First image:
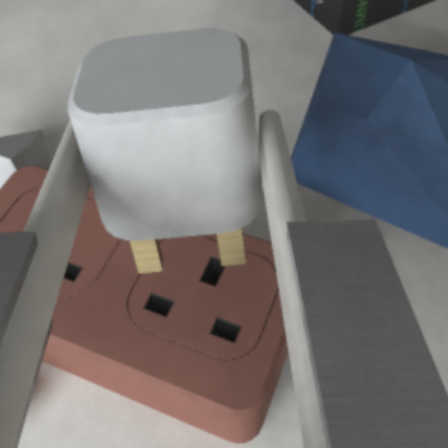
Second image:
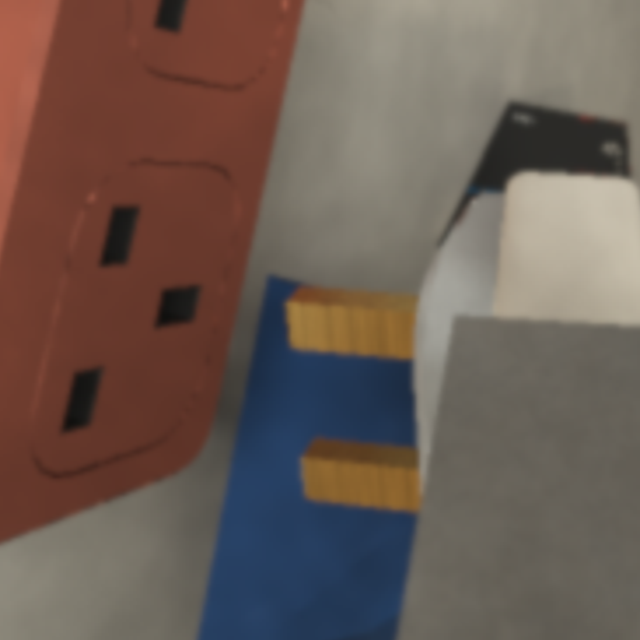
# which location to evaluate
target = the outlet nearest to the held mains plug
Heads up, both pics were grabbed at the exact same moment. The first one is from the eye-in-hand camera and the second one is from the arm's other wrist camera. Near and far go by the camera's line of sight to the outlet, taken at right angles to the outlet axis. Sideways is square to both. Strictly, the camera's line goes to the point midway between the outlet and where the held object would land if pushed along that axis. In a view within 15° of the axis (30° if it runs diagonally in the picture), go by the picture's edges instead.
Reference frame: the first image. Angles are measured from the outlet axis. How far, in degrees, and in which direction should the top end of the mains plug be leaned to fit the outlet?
4° to the right

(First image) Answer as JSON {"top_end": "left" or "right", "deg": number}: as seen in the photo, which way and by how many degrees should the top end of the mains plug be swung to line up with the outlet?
{"top_end": "right", "deg": 4}

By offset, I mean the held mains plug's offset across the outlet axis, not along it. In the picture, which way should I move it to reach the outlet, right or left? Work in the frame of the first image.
right

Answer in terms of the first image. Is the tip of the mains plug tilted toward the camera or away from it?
toward

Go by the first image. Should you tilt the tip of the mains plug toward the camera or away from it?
away

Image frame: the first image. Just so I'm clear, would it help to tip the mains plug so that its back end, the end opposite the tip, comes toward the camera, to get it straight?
Yes

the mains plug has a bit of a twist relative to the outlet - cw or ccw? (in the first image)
ccw

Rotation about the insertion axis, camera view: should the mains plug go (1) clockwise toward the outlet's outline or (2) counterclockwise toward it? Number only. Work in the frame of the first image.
1

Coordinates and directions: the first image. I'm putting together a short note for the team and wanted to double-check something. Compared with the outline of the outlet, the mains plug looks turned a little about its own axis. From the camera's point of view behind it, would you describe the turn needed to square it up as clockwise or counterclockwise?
Clockwise
